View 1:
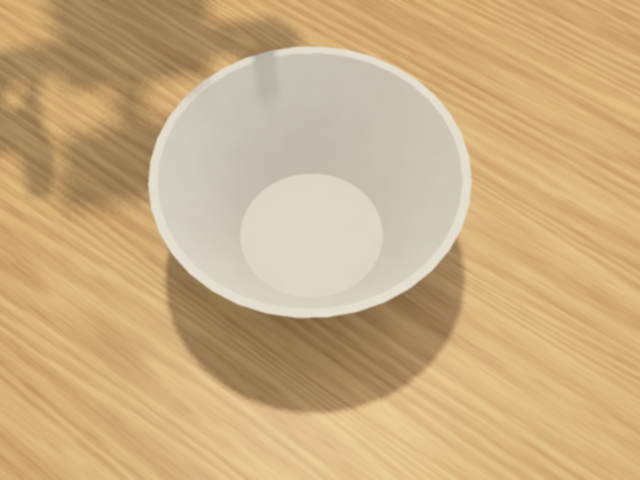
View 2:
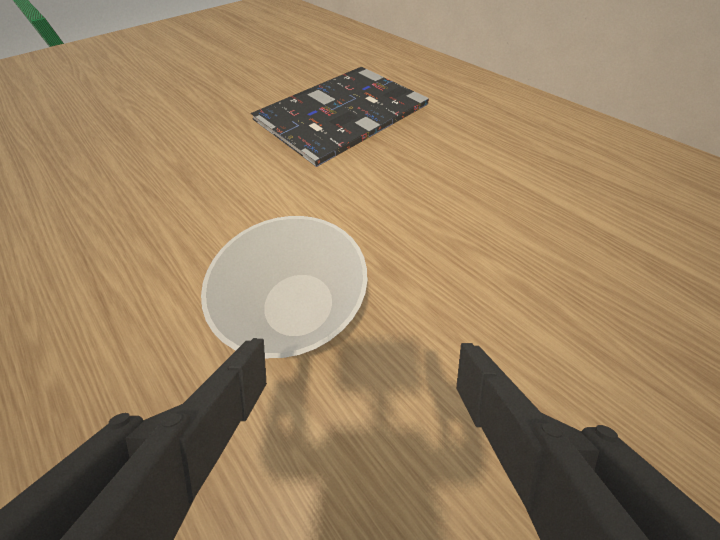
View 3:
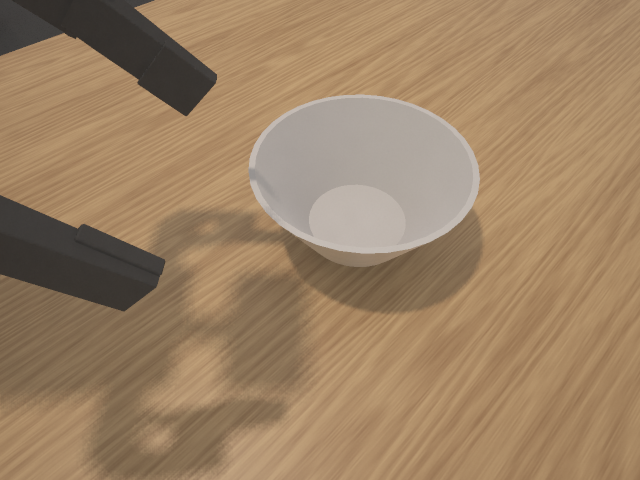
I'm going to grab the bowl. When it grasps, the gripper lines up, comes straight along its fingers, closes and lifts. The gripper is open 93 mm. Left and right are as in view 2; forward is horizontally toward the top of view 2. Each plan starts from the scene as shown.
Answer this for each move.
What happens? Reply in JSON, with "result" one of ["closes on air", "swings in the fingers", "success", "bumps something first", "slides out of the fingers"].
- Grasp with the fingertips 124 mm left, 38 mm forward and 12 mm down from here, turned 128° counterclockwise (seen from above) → {"result": "closes on air"}
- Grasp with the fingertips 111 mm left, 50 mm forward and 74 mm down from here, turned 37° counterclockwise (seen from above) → {"result": "swings in the fingers"}
